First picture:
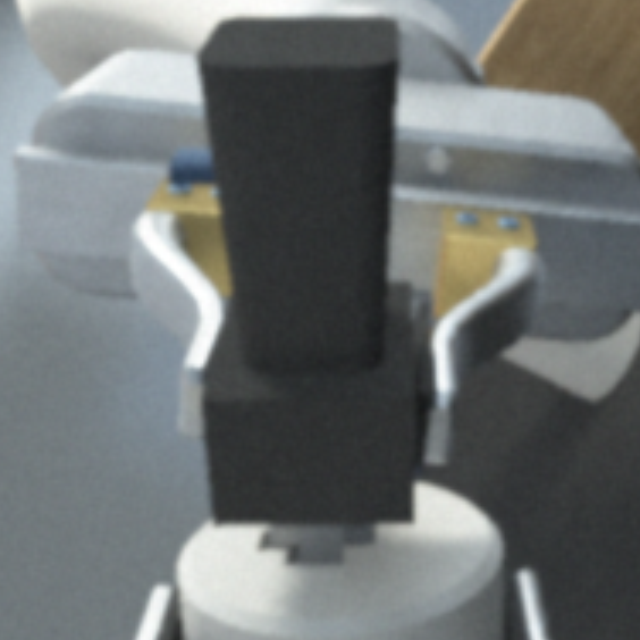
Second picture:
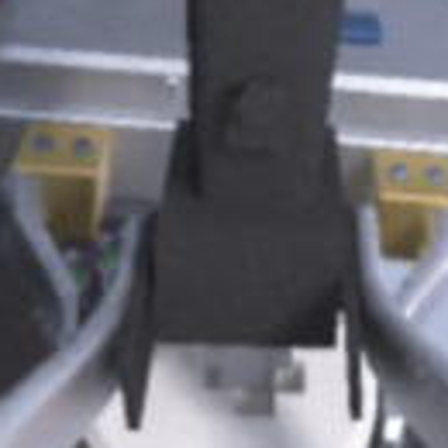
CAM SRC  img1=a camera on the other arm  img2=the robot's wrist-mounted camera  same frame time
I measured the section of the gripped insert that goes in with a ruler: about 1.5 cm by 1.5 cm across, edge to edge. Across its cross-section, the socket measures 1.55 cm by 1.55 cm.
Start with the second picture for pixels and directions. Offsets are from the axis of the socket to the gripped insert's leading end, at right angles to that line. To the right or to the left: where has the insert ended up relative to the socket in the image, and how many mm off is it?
To the left, 2.3 mm
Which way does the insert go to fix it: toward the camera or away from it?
Toward the camera, 1.6 mm.
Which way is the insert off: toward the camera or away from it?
Away from the camera, 1.6 mm.
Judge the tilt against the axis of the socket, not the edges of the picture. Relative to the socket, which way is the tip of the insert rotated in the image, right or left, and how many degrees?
Right, 3 degrees
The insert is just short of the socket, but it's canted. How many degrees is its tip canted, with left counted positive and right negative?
-3°
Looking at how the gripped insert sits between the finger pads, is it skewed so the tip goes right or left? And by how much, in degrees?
6° left
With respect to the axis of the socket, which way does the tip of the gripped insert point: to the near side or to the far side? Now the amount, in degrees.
12° to the near side
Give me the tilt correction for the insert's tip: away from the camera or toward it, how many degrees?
Away from the camera, 12°
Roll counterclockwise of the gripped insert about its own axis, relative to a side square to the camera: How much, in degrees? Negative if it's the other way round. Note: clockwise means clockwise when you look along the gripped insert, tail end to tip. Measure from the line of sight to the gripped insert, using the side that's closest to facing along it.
0
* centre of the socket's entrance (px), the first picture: (311, 538)
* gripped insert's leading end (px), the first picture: (324, 532)
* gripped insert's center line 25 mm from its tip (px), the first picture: (318, 384)
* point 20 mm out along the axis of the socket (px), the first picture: (303, 410)
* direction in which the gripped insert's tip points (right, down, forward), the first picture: [0.00, 0.89, 0.45]
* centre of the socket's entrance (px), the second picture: (255, 374)
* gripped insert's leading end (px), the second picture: (243, 356)
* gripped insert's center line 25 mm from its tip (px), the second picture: (252, 216)
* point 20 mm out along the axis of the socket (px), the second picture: (267, 282)
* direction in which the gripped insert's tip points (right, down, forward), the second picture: [-0.07, 0.95, 0.30]
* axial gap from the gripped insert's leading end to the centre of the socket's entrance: 1.8 mm
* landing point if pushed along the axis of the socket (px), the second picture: (242, 364)
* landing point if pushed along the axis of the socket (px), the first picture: (325, 543)
